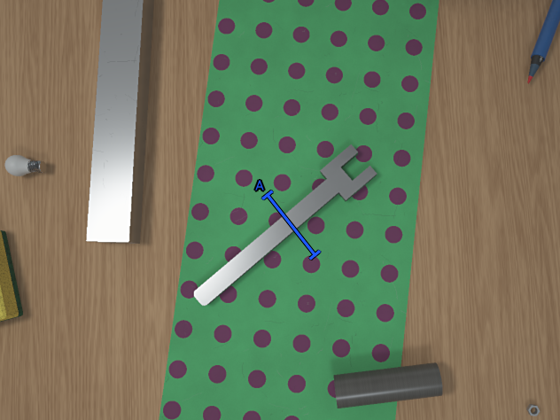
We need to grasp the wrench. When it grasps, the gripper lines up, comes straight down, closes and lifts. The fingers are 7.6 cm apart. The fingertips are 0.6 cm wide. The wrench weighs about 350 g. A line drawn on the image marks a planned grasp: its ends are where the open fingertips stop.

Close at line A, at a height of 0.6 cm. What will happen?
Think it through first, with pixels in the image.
Open fingertips: [267, 195] and [314, 254]
Way in: clear.
The fingers overlap it by 0.4 cm from their tips.
Width at the pads: 1.7 cm
Once gripped, the pads press on it head-on.
Weight: about 350 g
Center of mass: [290, 222], 0.1 cm horizontally from the middle of where it's gripped
The pads can hold that.
Answer: It's held firmly, and lifts cleanly.
